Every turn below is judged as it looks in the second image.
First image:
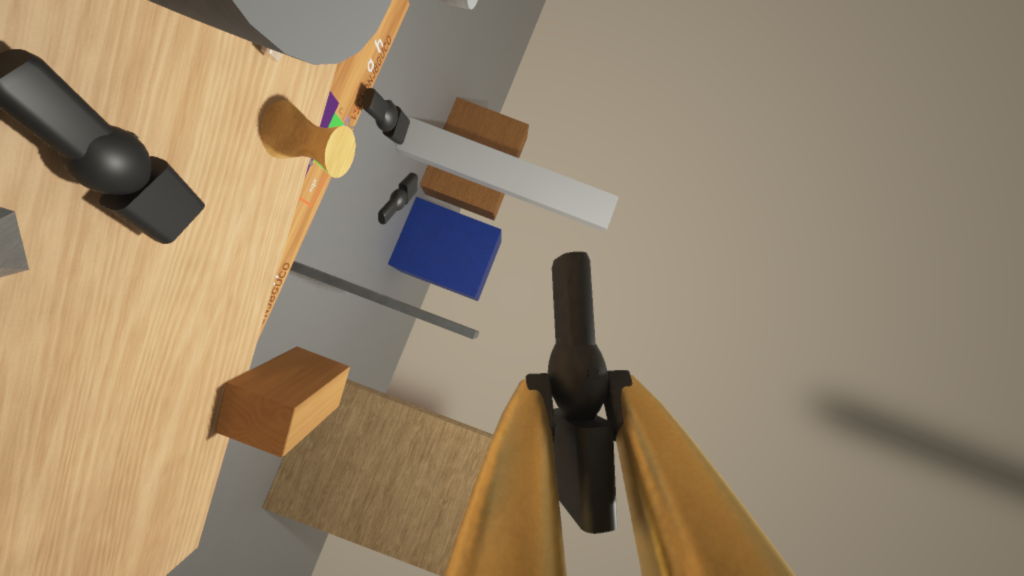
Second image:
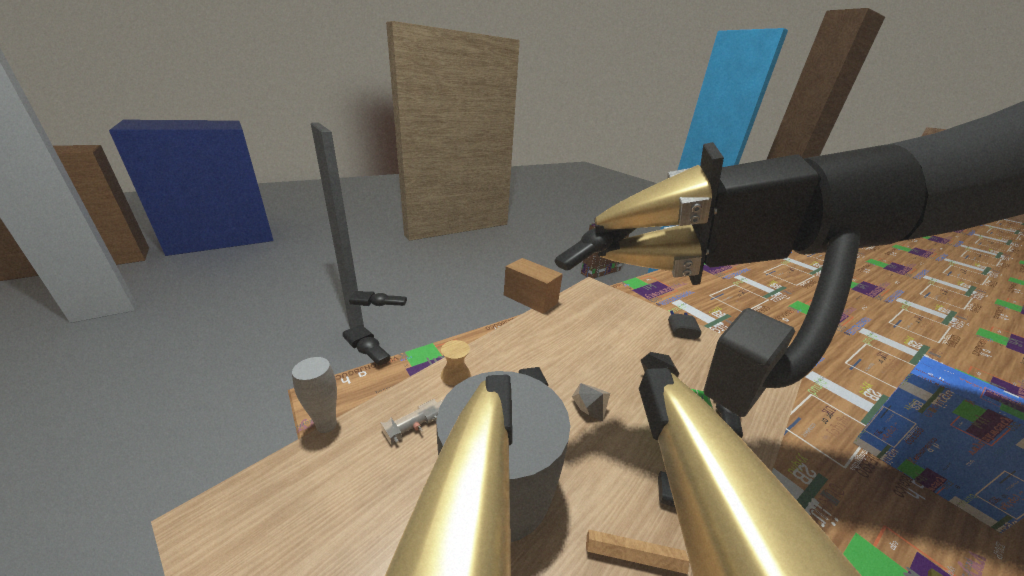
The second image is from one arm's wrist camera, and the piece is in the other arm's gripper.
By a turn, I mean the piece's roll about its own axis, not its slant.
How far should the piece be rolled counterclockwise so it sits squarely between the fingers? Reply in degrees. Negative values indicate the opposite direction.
-13
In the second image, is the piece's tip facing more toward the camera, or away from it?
Toward
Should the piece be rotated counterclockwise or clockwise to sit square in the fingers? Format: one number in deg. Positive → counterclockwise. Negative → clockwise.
-13
